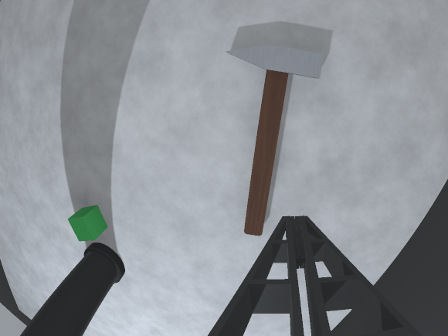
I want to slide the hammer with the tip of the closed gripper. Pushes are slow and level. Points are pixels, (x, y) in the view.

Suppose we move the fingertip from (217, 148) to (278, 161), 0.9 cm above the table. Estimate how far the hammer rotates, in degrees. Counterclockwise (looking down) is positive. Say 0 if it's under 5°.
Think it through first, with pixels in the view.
In the view, it goes mostly right.
The center of mass is at (280, 71).
The push's line passes below the center of mass.
Pushing right, below the center of mass, turns it counterclockwise.
Answer: 20
